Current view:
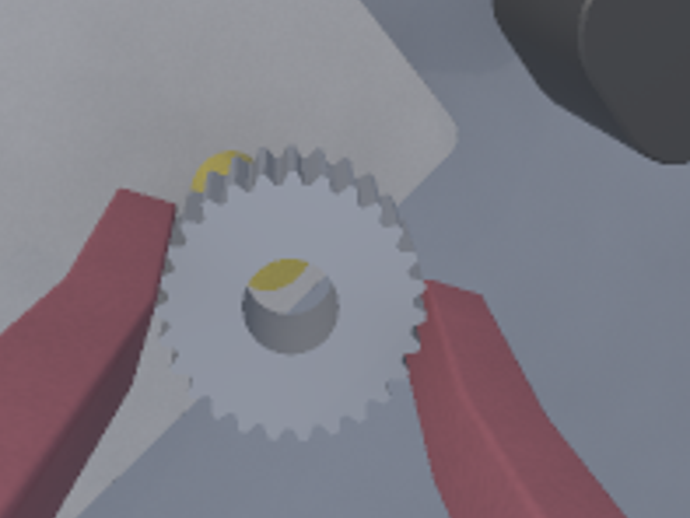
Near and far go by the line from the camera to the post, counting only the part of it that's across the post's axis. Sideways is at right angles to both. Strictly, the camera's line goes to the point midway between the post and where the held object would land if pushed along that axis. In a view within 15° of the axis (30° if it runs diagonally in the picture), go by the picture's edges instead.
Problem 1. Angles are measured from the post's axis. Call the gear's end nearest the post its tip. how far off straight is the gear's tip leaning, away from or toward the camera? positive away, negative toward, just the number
+15°
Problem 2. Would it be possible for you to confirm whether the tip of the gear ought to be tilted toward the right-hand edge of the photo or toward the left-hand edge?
It ought to be tilted toward the left-hand edge.
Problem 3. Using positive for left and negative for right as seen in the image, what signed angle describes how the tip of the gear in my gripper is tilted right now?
-13°
